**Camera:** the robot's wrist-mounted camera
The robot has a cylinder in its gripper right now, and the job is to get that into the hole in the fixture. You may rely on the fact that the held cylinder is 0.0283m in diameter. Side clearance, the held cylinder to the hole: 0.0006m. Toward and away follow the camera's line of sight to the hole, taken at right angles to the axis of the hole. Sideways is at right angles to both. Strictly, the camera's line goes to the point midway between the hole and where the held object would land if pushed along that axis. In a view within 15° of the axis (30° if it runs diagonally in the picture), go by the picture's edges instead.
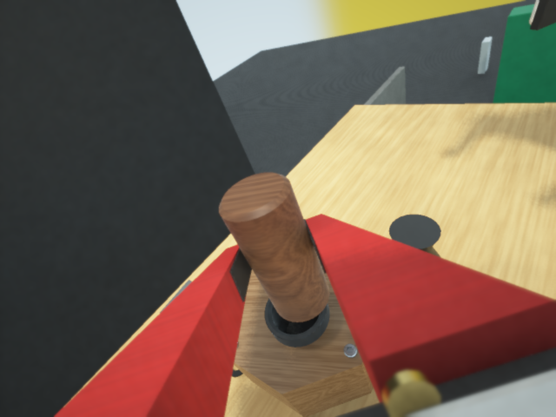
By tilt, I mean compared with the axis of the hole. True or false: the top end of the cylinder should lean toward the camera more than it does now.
True
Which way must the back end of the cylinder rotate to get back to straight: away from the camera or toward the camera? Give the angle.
Toward the camera, 4°
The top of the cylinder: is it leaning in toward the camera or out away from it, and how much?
Out away from the camera, 4 degrees
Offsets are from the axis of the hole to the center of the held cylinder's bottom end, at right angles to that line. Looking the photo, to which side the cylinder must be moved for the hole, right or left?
Left
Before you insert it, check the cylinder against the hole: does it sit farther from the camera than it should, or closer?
Closer
